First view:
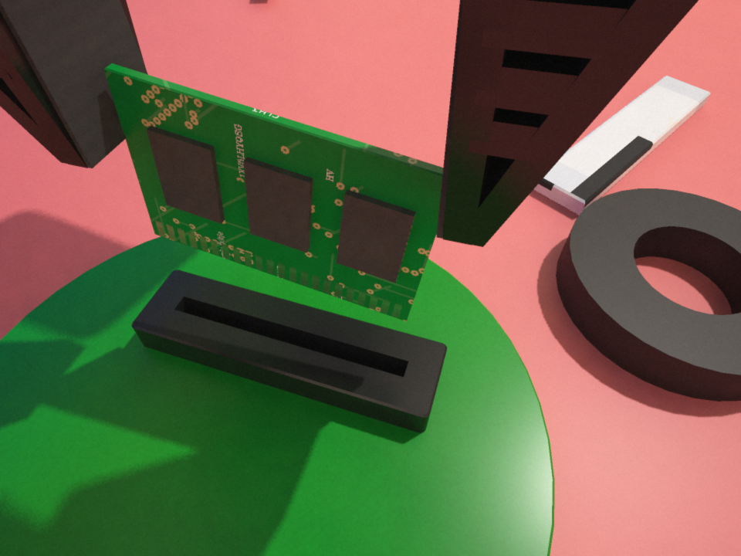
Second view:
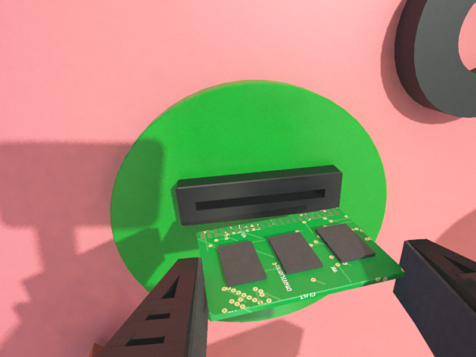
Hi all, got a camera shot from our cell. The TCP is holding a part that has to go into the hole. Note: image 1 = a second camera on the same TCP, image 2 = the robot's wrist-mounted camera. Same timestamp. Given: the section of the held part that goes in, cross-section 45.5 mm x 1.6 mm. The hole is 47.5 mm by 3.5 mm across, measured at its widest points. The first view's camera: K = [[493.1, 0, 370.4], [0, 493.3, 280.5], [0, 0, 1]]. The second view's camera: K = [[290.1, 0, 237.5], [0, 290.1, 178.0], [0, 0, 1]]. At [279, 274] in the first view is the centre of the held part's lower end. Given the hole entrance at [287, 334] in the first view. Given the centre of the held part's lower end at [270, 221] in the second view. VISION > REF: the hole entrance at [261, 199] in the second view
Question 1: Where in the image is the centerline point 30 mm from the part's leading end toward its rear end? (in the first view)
[275, 120]
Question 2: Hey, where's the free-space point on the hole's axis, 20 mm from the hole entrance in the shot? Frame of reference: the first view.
[273, 265]
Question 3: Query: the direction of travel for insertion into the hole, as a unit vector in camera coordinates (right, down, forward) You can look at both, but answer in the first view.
[-0.02, 0.64, 0.77]
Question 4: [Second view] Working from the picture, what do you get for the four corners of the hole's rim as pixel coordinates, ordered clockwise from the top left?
[195, 202], [325, 188], [324, 197], [196, 210]
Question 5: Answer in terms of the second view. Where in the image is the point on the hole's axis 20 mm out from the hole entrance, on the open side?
[272, 231]
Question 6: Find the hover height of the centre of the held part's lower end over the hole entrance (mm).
16.3 mm
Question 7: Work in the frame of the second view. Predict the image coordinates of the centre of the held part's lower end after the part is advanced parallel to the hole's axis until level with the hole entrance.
[261, 196]
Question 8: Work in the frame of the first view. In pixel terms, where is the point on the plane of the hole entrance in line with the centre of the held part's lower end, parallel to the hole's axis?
[289, 328]
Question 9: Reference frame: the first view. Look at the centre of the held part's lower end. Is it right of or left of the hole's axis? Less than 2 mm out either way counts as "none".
none
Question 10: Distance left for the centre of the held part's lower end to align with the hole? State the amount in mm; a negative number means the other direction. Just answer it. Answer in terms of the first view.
0.7
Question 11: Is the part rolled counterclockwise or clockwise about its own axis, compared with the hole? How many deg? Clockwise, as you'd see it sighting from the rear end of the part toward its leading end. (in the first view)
0°
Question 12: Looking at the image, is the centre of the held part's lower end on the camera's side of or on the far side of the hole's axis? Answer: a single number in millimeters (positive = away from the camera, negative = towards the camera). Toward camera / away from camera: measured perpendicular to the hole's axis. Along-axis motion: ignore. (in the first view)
1.2
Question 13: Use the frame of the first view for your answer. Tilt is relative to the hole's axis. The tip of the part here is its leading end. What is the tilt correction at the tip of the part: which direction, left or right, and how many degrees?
Right, 6°
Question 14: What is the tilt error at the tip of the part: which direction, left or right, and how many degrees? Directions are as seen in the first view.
Left, 6°
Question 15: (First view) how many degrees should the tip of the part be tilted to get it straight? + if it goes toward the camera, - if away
+4°
